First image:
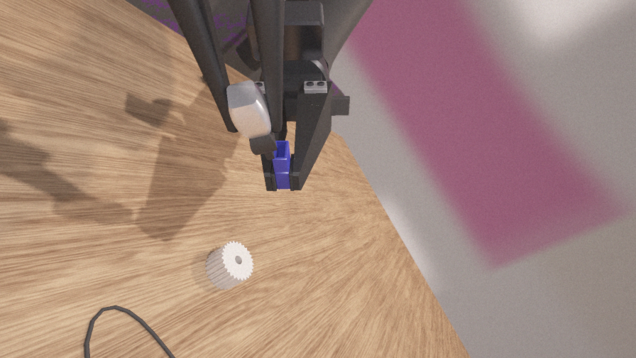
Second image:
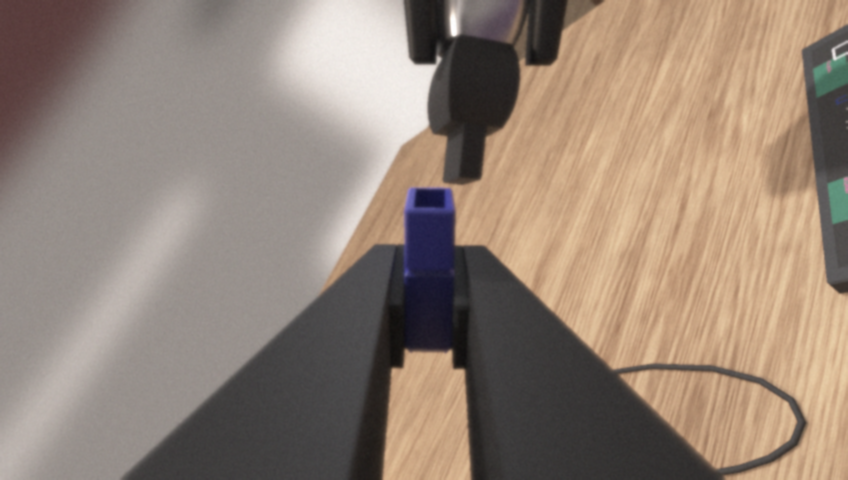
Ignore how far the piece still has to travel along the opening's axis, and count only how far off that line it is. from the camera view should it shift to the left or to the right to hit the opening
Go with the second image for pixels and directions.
to the left

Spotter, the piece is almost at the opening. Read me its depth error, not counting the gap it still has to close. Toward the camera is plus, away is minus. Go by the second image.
-3.3 mm

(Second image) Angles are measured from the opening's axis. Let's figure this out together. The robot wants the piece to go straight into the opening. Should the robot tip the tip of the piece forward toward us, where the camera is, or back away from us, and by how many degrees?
Back away from us, 18.8 degrees.

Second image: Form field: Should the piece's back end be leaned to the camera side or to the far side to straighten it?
The back end should be leaned 18.8° to the camera side.

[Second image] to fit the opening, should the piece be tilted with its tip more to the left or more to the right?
right
